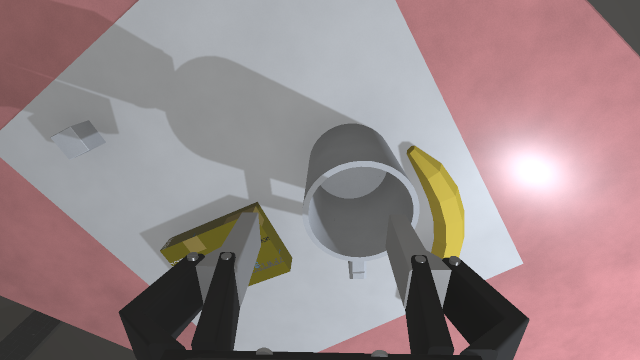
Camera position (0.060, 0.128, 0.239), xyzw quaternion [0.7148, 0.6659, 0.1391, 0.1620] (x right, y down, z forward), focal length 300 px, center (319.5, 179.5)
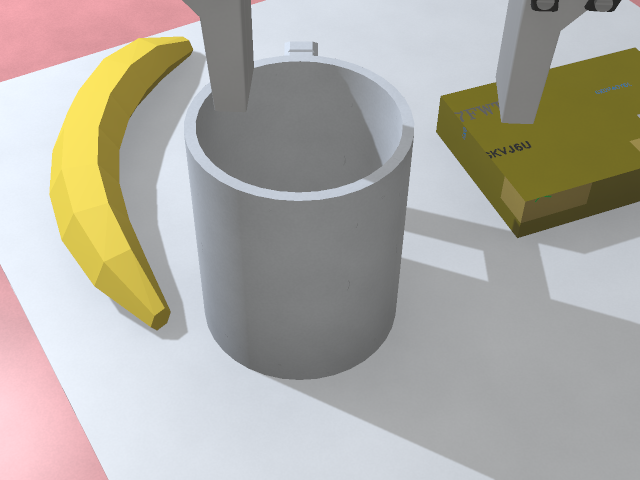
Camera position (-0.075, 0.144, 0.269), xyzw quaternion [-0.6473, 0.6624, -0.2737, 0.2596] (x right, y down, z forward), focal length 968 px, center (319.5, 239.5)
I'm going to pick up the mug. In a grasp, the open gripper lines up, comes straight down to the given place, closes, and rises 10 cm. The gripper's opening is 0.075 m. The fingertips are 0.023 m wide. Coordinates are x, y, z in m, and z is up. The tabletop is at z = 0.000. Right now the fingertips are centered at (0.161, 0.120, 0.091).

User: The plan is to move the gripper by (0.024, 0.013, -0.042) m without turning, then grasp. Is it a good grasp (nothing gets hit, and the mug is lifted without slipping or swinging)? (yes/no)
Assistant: yes
